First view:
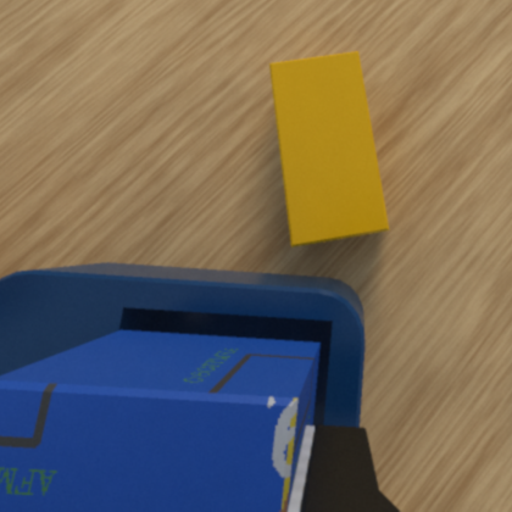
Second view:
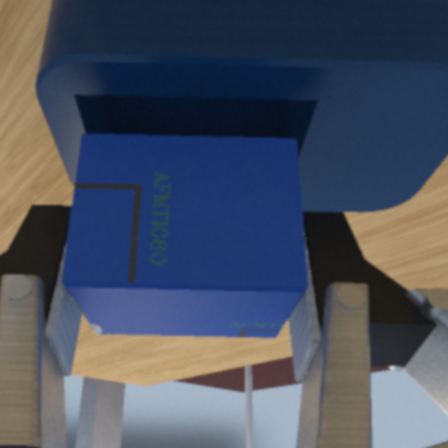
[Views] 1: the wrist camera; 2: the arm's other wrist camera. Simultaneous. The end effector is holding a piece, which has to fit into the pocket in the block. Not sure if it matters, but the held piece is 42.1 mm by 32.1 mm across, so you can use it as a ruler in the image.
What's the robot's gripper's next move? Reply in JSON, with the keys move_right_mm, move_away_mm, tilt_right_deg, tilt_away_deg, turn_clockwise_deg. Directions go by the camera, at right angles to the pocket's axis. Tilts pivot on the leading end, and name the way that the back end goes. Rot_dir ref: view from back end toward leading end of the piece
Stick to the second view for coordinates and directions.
{"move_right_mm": 1.1, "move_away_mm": 0.1, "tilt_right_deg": 0, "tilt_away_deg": 0, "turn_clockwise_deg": 0}
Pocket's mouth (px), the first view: (215, 405)
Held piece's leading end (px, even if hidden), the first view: (210, 419)
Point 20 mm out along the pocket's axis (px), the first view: (175, 453)
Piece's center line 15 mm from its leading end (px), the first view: (178, 458)
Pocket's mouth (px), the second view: (194, 154)
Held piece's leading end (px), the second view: (189, 178)
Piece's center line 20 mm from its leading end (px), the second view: (186, 259)
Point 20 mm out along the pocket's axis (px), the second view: (192, 232)
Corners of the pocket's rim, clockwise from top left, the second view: (73, 94), (318, 100), (284, 199), (103, 195)
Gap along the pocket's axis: 6.5 mm
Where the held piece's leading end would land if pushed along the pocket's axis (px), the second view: (189, 154)
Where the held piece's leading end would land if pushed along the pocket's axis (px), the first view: (220, 406)
